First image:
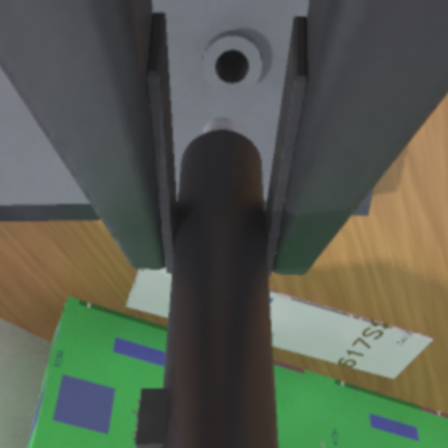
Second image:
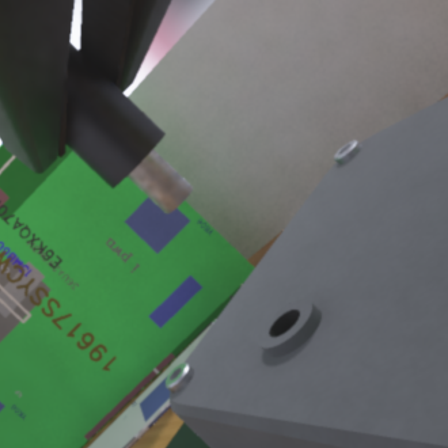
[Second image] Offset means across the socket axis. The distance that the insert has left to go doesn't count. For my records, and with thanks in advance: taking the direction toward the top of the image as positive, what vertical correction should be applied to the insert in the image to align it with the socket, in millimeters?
-2.0 mm
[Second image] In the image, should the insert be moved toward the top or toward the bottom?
Bottom
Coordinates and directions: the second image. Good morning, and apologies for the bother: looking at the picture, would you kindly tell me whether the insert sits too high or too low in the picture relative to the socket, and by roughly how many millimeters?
Too high, by 2.0 mm
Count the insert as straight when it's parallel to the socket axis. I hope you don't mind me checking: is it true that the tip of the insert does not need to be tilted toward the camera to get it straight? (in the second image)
No
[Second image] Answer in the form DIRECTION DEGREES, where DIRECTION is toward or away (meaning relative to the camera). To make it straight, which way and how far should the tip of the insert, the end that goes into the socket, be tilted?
toward 2.2
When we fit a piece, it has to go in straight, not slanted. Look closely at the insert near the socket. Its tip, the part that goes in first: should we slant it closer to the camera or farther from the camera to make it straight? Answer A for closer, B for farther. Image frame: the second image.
A
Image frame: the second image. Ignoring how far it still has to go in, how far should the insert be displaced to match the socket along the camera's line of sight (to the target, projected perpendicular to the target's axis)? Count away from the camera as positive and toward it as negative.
+1.6 mm
